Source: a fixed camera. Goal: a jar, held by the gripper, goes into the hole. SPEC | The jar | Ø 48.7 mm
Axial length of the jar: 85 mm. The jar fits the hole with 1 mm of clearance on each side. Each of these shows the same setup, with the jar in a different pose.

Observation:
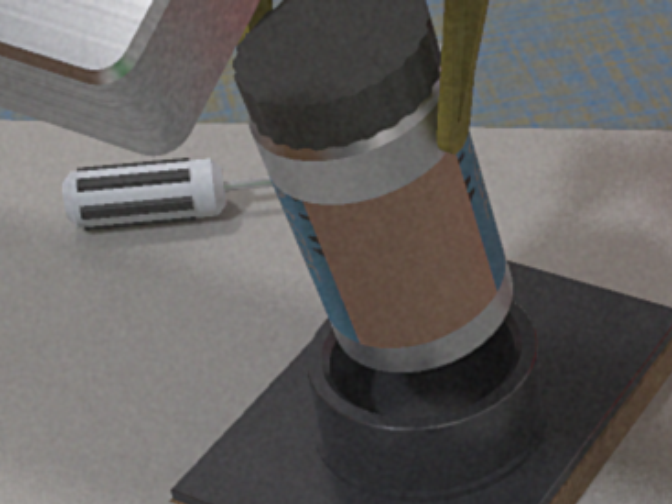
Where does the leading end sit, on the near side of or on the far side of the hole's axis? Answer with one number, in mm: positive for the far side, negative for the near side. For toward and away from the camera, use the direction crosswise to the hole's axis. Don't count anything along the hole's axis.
2
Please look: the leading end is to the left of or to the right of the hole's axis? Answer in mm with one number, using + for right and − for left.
2
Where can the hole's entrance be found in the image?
(421, 349)
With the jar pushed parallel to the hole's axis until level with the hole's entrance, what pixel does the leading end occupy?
(428, 342)
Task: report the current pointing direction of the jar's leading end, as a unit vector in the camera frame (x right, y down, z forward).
[0.25, 0.59, 0.77]

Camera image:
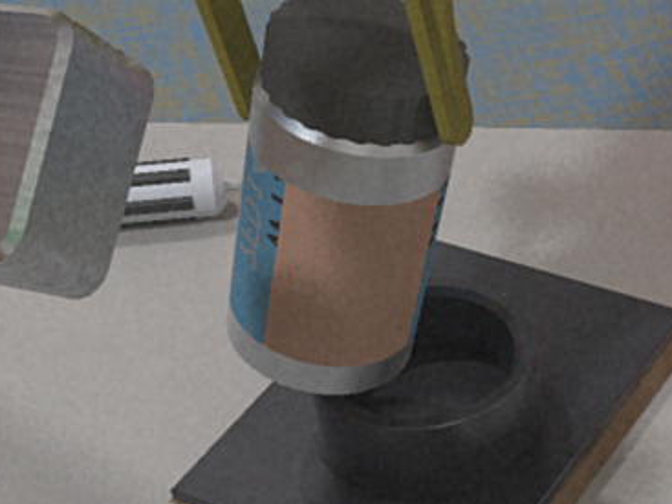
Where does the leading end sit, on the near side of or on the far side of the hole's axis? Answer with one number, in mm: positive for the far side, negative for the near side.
-4
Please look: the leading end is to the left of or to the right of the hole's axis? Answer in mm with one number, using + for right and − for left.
-26
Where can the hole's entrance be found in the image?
(421, 349)
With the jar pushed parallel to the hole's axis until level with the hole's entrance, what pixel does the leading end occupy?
(325, 374)
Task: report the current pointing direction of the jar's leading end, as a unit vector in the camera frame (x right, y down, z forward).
[-0.18, 0.68, 0.71]

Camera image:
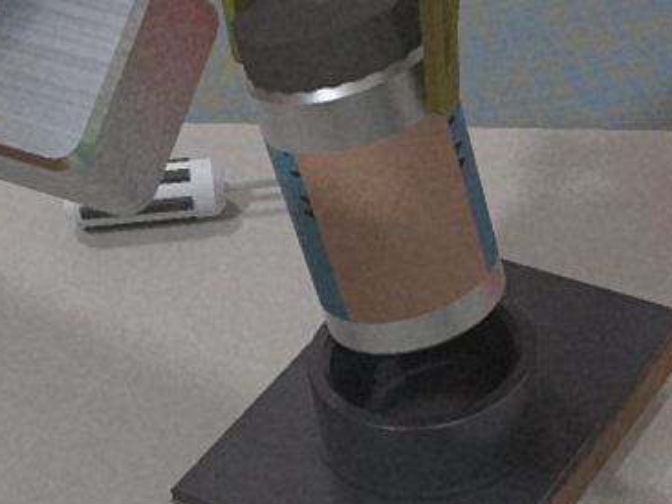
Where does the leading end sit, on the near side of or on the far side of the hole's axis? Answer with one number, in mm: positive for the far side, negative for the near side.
4
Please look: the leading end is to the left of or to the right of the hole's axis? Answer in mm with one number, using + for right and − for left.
1
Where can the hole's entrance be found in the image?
(421, 349)
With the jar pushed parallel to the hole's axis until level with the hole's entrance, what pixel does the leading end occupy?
(422, 339)
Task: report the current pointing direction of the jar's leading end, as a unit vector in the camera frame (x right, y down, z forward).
[0.25, 0.74, 0.62]

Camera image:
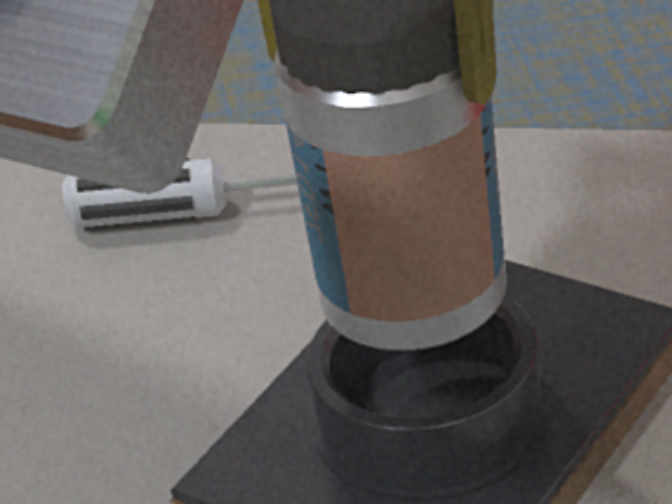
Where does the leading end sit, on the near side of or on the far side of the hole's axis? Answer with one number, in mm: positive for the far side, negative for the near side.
0
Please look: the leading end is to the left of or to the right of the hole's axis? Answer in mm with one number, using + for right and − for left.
0
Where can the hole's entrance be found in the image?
(421, 349)
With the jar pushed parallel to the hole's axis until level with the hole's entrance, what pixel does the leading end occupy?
(421, 349)
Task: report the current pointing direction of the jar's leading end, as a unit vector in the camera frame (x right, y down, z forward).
[0.11, 0.67, 0.74]

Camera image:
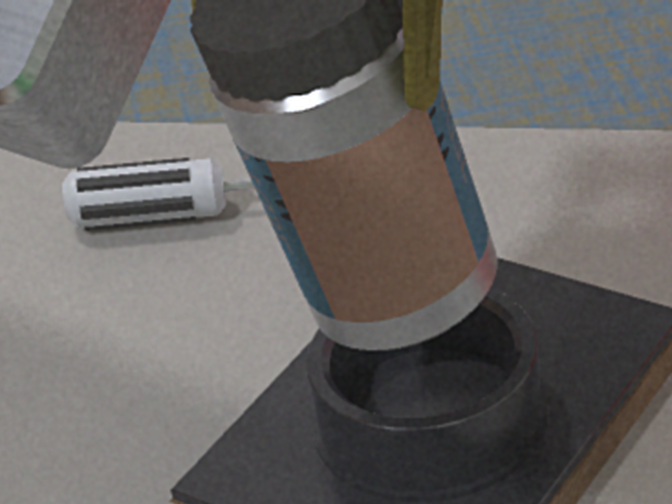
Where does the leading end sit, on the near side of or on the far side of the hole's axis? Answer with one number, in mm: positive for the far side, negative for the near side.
-9
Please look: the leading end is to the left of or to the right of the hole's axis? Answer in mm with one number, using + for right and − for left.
-2
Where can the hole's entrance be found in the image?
(421, 349)
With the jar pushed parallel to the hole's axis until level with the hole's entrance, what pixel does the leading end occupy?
(417, 372)
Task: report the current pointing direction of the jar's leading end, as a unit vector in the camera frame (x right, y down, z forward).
[0.29, 0.63, 0.72]

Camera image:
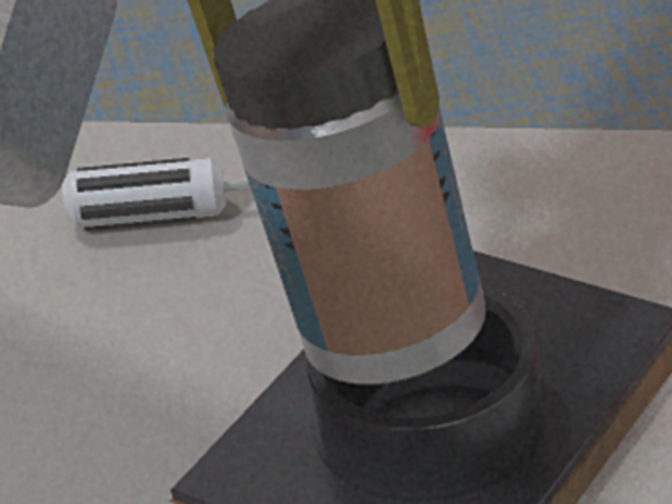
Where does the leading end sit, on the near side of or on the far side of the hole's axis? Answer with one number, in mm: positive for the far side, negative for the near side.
-5
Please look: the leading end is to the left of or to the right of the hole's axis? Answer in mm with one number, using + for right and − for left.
-6
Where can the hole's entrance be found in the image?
(421, 349)
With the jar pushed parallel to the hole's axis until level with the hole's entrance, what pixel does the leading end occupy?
(400, 363)
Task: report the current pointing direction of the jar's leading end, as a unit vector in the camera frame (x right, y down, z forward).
[0.22, 0.71, 0.67]

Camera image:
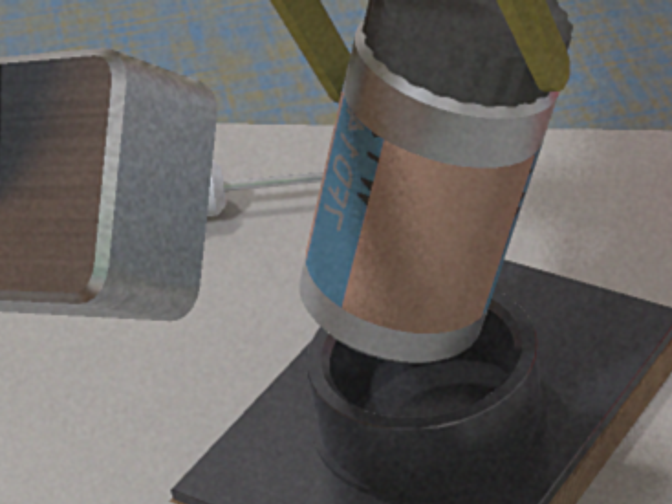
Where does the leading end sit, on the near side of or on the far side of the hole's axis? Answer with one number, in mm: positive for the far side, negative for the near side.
-2
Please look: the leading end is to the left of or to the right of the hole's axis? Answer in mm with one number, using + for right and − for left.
-7
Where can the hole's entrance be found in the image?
(421, 349)
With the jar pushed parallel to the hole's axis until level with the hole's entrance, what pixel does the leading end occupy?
(397, 358)
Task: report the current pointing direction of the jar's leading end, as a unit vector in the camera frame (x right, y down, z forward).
[-0.23, 0.69, 0.69]

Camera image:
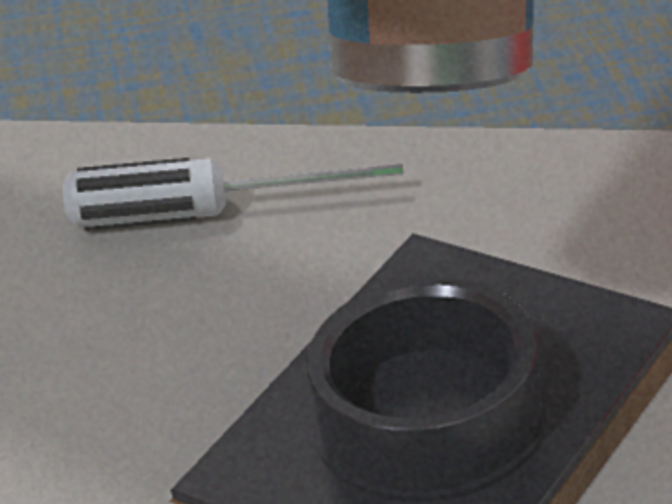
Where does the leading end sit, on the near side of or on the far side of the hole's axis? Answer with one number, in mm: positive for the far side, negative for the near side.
14
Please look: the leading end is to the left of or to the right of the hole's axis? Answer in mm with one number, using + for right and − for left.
11
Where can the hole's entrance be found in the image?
(421, 349)
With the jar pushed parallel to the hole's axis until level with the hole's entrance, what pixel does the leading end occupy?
(458, 311)
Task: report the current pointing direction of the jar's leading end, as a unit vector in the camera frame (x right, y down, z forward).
[0.03, 0.89, 0.46]
